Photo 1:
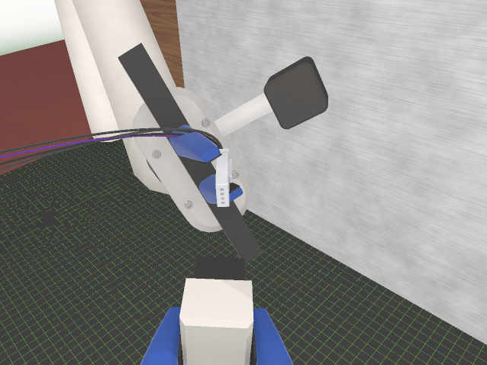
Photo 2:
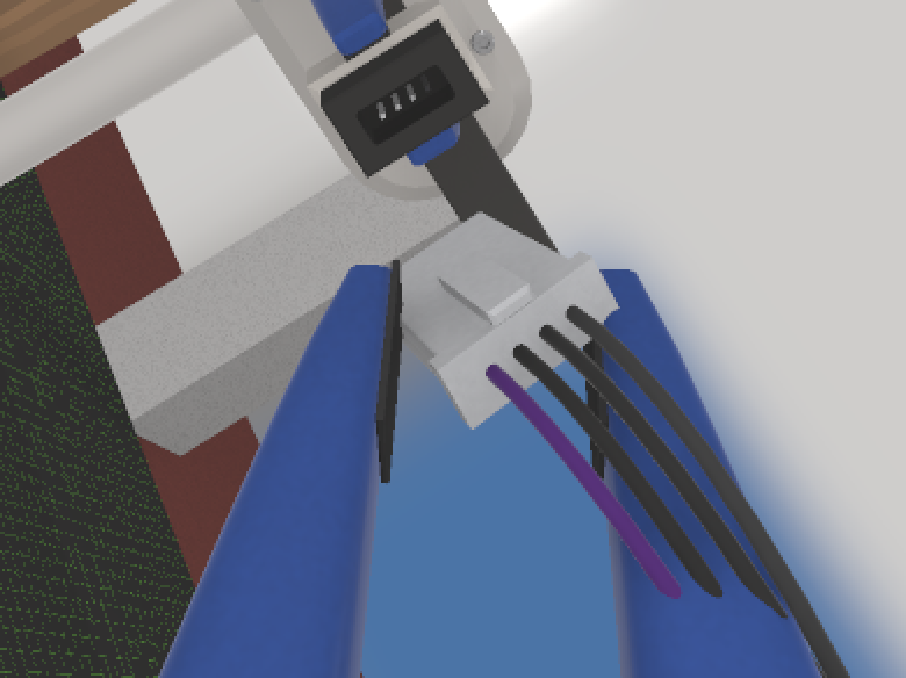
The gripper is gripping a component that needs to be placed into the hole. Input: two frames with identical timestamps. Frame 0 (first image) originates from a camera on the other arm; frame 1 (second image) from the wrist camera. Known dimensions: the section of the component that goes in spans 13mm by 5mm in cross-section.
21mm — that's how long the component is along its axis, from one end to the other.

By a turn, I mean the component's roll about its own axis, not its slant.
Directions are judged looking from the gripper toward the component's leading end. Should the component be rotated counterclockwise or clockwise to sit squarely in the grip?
Clockwise

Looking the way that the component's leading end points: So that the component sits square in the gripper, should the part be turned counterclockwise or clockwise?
Clockwise

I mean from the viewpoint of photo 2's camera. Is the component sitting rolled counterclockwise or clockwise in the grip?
Counterclockwise
